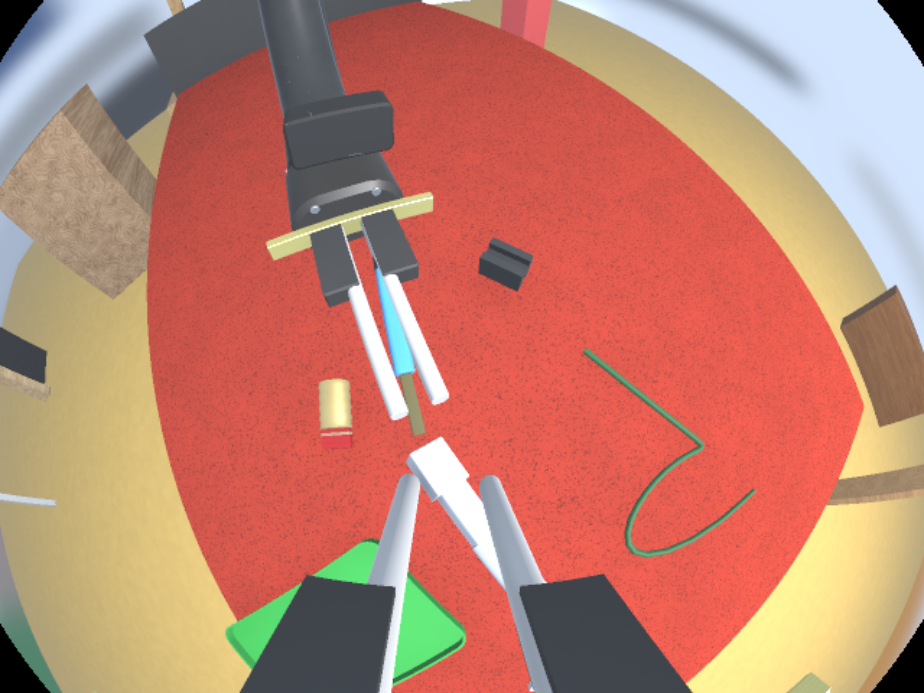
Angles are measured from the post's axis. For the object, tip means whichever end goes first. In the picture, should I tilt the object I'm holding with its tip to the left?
No
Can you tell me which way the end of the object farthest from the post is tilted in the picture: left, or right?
Right
